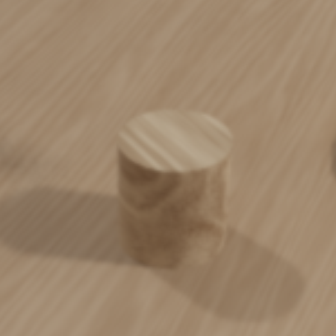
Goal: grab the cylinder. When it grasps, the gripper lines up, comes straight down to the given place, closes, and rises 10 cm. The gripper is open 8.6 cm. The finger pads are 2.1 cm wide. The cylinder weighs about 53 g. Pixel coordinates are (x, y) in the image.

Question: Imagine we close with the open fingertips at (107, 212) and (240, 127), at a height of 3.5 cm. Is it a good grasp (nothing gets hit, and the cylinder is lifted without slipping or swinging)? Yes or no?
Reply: Yes
